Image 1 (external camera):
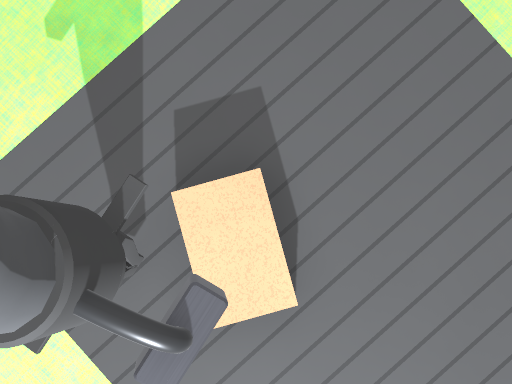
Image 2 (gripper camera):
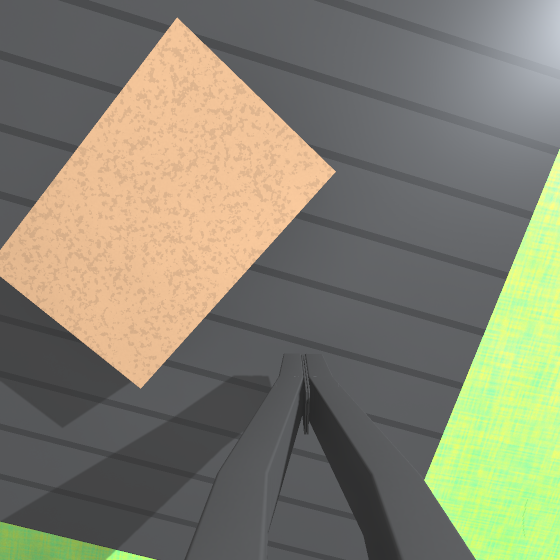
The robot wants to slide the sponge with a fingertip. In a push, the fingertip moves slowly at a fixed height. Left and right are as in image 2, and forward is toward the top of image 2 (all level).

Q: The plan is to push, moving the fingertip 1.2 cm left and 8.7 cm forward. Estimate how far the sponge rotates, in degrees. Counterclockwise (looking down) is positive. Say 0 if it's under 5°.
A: 26

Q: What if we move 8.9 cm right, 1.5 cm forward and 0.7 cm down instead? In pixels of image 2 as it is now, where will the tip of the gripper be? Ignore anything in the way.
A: (497, 336)

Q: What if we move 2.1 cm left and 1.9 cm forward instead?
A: (254, 330)

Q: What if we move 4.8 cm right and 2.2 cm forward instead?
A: (415, 324)

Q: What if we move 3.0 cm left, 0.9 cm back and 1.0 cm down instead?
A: (238, 379)
